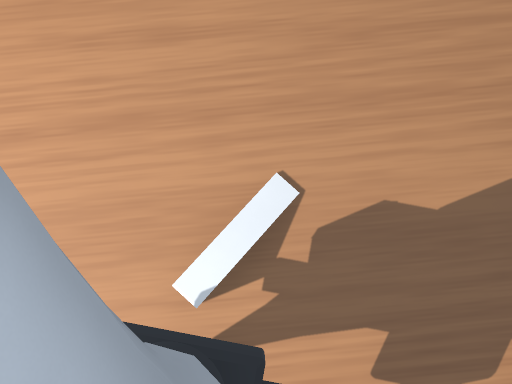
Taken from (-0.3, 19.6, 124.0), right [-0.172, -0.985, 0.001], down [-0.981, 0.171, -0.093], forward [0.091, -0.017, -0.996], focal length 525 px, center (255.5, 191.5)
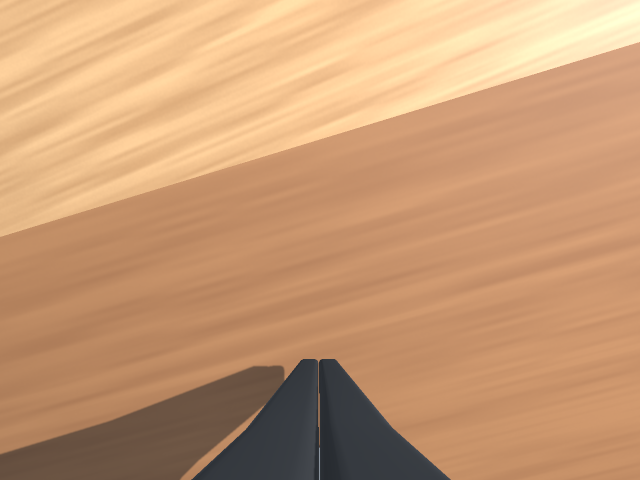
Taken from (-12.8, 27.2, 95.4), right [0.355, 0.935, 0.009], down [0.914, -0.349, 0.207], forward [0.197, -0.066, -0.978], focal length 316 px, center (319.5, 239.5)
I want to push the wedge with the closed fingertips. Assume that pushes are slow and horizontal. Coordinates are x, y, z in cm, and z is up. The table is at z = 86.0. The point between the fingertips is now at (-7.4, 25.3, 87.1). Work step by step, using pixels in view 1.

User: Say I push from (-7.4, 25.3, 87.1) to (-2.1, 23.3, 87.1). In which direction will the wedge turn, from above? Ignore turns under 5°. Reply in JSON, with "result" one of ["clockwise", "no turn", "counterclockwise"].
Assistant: Center of mass: (225, 252)
Path: (191, 358) to (207, 276)
Looking along the push, its line passes 0.9 cm left of the center of mass.
Pushing on the left turns it clockwise.
Answer: {"result": "clockwise"}
